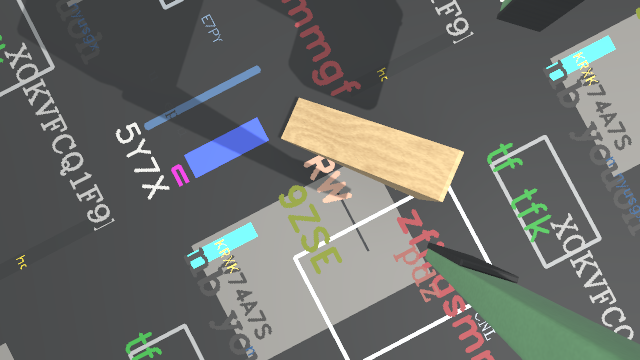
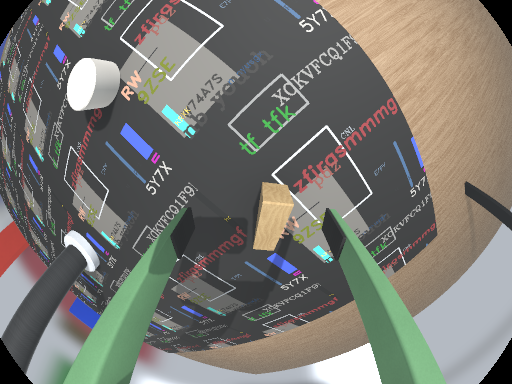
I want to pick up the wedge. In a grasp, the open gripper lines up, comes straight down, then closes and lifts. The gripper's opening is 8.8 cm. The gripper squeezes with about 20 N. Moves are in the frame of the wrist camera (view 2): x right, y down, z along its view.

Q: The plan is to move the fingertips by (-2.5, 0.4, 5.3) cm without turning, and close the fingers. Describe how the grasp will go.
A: A finger hits the wedge on the way in.

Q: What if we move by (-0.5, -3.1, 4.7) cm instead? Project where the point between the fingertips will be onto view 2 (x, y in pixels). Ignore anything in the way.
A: (251, 177)

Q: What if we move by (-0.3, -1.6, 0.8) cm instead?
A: (253, 193)
